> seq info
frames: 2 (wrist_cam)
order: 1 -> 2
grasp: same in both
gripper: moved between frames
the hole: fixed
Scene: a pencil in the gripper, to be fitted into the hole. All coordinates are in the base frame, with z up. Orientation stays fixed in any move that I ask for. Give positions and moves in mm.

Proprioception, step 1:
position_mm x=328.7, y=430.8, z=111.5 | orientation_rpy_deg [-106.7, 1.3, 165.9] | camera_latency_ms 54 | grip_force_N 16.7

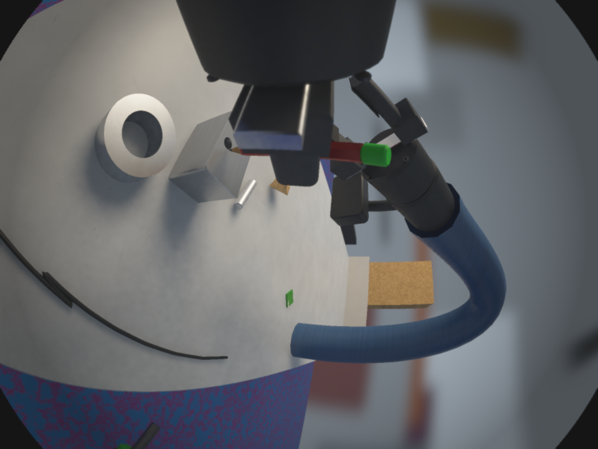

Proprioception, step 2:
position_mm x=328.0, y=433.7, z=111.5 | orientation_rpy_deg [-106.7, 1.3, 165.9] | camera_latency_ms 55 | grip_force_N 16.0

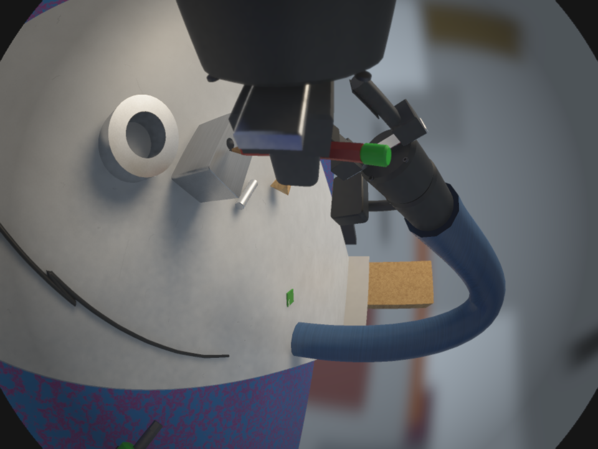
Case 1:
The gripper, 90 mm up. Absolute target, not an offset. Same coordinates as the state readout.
x=328.0, y=433.7, z=201.5
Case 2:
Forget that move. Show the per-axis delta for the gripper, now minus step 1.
x=-0.7, y=2.9, z=0.0
